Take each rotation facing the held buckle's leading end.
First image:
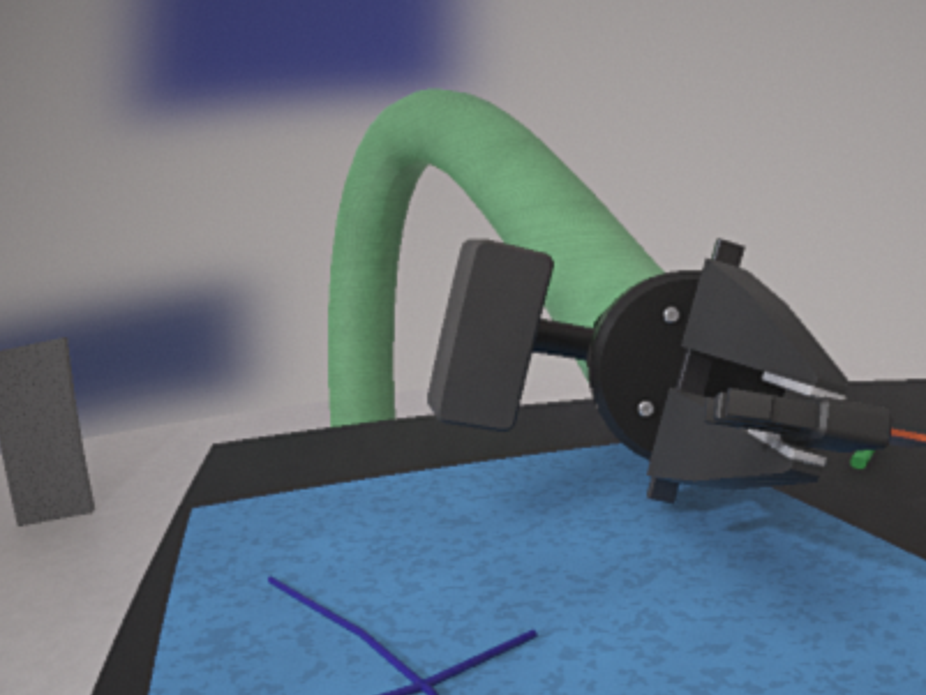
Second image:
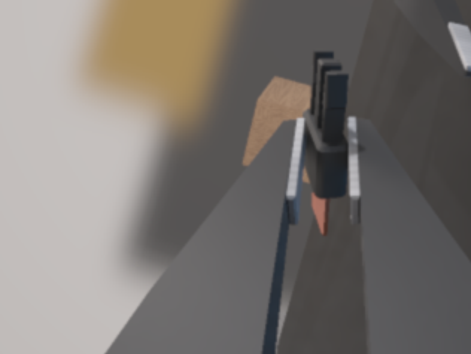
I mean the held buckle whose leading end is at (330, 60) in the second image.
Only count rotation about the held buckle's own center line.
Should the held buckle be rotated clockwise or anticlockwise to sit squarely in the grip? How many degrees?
Clockwise, 14.3°
